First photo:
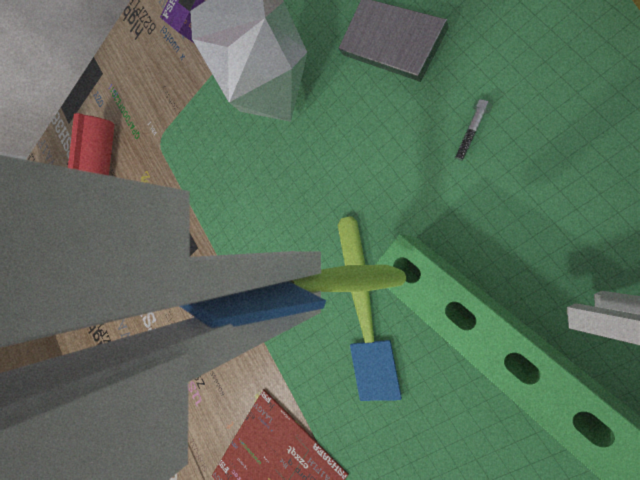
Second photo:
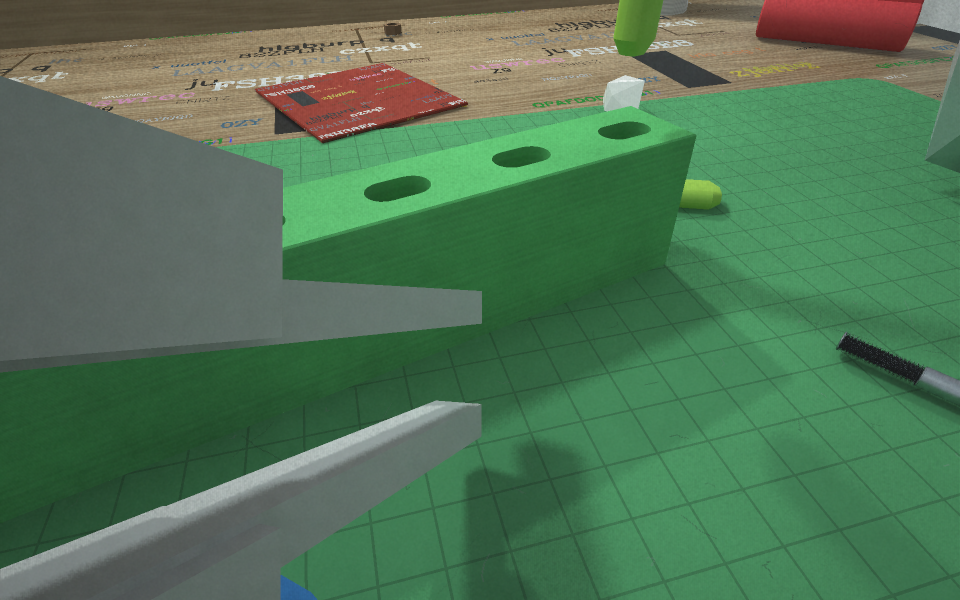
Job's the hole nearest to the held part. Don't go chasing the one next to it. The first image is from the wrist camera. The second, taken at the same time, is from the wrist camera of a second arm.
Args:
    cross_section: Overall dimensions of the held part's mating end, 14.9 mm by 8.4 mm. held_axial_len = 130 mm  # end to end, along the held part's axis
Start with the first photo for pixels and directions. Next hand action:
Tilt the held part's back end 6° to the right, pivoting on its leading end. Twist it 21° clockwise, as seen from its back end. Shift the held part 1.4 mm to the right and 1.5 mm toward the top of the picture. Then push it straight in.
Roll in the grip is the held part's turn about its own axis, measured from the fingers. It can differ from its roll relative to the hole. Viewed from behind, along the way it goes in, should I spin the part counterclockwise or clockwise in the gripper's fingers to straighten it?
counterclockwise
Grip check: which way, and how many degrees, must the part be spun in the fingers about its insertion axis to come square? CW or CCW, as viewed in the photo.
CCW 18°
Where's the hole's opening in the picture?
[406, 270]
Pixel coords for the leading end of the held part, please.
[394, 275]
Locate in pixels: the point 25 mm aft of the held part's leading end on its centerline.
[374, 276]
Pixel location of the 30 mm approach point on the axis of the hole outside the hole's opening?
[392, 273]
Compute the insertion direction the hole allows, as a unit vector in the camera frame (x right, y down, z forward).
[0.44, 0.03, 0.90]
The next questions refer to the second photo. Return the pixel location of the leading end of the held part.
[631, 53]
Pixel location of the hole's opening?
[624, 130]
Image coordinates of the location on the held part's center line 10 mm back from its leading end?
[639, 13]
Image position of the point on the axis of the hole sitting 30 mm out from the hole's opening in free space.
[642, 19]
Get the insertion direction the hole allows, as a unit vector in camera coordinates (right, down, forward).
[0.01, 0.78, 0.63]
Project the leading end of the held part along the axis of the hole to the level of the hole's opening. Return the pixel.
[620, 127]
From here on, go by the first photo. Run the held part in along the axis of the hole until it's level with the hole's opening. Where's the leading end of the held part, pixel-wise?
[404, 272]
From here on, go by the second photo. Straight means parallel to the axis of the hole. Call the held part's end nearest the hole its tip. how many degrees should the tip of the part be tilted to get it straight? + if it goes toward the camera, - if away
-6°
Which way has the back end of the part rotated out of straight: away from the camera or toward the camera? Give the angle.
Away from the camera, 6°
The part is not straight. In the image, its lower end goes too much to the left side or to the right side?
left
